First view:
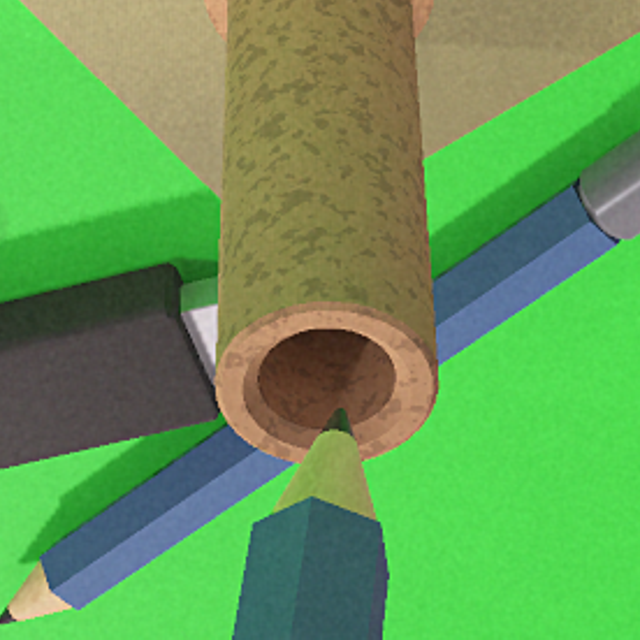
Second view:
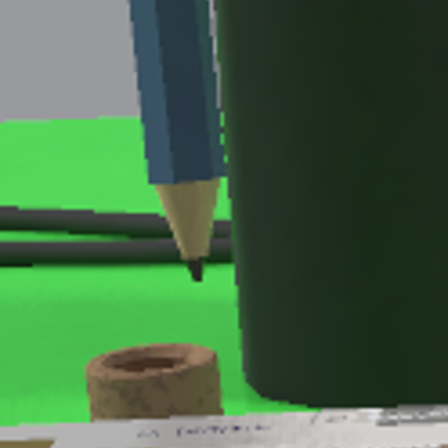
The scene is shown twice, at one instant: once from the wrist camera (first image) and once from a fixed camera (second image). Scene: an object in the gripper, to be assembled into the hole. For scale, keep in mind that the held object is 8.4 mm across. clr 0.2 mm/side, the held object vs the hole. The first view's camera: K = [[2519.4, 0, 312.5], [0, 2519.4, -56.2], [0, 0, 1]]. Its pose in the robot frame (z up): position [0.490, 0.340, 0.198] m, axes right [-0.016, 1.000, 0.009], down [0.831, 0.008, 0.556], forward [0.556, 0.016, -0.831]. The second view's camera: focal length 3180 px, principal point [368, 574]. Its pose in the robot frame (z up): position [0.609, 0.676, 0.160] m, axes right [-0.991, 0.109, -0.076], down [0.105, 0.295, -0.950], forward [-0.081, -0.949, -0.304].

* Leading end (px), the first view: [340, 413]
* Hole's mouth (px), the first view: [327, 389]
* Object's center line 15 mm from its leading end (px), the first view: [312, 606]
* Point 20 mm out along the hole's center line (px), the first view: [331, 636]
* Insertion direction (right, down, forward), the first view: [-0.01, -0.56, 0.83]
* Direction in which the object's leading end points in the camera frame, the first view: [0.11, -0.55, 0.82]
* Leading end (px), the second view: [197, 282]
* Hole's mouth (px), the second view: [151, 358]
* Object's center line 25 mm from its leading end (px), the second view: [173, 44]
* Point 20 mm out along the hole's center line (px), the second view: [132, 173]
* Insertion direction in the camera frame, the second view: [0.08, 0.95, 0.30]
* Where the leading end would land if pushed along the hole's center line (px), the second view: [204, 354]
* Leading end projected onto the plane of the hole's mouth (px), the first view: [338, 323]
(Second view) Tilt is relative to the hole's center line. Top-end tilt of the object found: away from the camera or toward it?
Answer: The top end is tilted 7° away from the camera.
